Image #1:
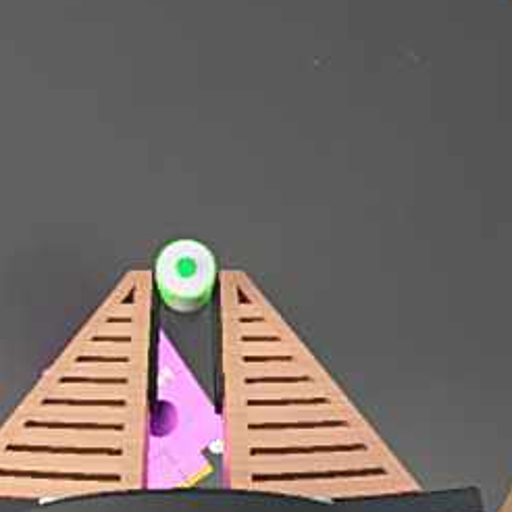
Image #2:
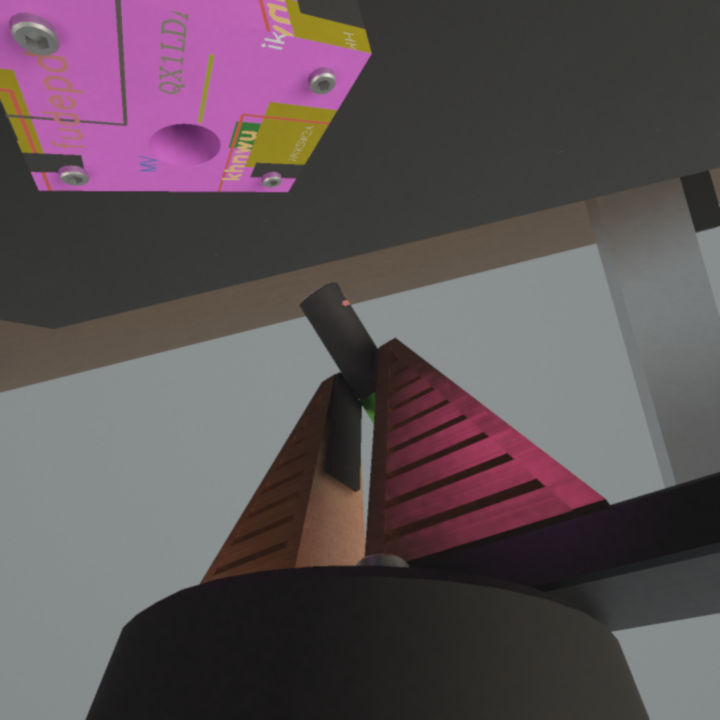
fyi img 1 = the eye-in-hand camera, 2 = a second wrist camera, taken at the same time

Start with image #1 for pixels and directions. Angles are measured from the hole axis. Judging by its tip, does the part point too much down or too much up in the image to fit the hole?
down
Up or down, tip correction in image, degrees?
Up 11°
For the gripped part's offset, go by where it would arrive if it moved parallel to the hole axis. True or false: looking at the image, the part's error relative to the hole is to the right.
True
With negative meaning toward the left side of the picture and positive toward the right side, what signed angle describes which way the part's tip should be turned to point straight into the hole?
-14°
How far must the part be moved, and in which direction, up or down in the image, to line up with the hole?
32.7 mm down
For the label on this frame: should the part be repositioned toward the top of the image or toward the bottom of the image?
Bottom
